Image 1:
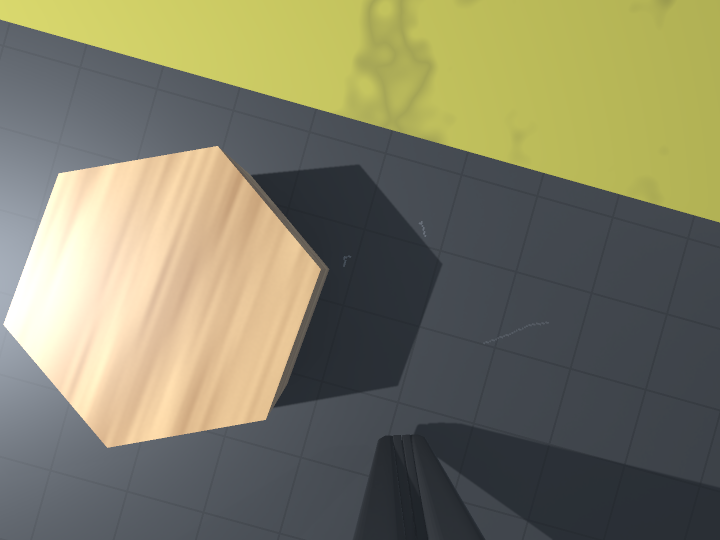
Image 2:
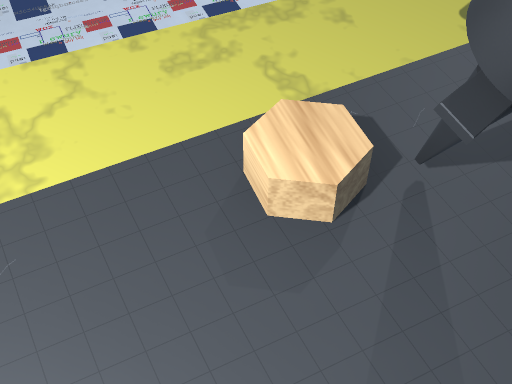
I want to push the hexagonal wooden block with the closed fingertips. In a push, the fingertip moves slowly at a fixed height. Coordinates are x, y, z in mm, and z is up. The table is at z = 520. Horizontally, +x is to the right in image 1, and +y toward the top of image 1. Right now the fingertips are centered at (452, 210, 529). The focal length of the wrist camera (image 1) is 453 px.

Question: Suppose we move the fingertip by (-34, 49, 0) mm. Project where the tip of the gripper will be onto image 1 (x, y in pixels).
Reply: (272, 254)

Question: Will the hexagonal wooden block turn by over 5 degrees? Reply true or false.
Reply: true
